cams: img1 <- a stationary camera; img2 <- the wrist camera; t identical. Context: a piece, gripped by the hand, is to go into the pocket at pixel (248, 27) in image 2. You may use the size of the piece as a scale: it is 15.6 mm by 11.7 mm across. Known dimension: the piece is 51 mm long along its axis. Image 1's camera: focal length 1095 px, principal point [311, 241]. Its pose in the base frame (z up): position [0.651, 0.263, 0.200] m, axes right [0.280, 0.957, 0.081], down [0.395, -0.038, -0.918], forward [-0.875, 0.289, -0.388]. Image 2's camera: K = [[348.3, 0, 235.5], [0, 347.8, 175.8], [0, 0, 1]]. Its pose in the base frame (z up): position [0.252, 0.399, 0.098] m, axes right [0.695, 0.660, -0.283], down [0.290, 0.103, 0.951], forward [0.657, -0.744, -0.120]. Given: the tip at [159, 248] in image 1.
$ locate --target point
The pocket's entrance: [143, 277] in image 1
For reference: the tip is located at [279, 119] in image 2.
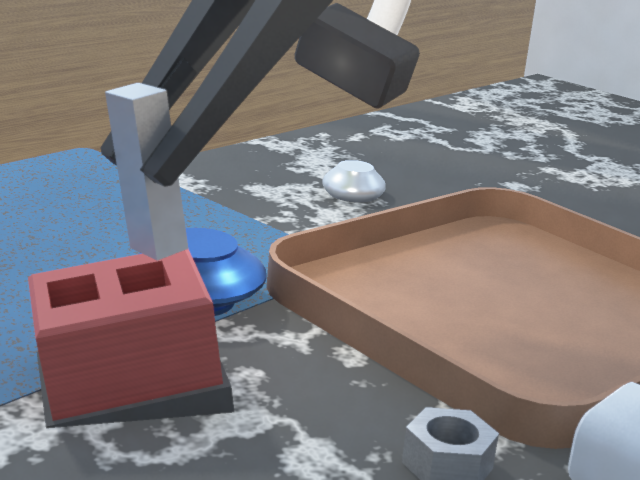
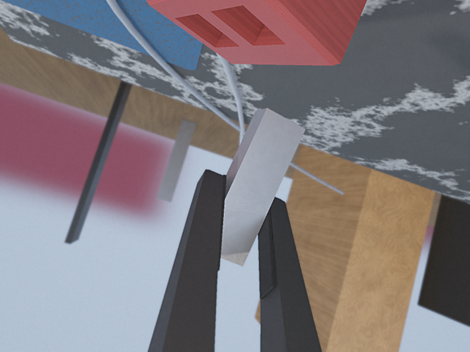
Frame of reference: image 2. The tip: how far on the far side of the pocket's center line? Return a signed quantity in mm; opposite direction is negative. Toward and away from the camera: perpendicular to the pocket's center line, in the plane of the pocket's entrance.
11.5
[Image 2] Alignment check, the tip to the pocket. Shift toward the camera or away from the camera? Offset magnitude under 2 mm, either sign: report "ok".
Toward
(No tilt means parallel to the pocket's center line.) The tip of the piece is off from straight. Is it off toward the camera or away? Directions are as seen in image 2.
away
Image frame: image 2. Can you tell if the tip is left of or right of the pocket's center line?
Right
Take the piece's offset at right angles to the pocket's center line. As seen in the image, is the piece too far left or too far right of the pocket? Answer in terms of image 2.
Too far right
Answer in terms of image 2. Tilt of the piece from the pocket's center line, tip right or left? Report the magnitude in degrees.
2° right
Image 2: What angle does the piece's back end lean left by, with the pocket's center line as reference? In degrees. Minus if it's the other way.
2
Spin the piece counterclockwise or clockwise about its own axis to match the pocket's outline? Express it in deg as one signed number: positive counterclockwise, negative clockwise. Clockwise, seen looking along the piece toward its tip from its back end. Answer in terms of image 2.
-25
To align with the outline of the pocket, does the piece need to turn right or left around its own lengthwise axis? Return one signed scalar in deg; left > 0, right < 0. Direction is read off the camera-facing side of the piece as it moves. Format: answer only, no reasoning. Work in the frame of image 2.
-25
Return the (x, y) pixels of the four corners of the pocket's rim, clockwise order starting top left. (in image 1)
[115, 269], [161, 260], [171, 285], [123, 294]
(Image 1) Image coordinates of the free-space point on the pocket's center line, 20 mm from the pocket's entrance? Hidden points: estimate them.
[134, 223]
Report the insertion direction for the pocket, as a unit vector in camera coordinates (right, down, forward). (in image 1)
[0.07, 0.90, 0.43]
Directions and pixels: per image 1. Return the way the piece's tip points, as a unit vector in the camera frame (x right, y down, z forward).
[0.08, 0.92, 0.39]
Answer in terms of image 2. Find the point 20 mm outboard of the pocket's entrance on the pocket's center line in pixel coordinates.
[224, 86]
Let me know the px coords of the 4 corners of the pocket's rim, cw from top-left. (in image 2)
[210, 11], [242, 5], [286, 44], [253, 45]
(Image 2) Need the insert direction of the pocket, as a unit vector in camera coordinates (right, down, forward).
[0.38, -0.92, 0.00]
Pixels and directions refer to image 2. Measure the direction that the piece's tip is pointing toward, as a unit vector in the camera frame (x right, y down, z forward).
[0.42, -0.91, 0.03]
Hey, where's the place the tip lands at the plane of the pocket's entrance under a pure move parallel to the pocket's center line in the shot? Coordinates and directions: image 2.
[302, 65]
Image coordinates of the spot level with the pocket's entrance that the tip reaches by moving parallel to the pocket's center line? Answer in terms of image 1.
[167, 305]
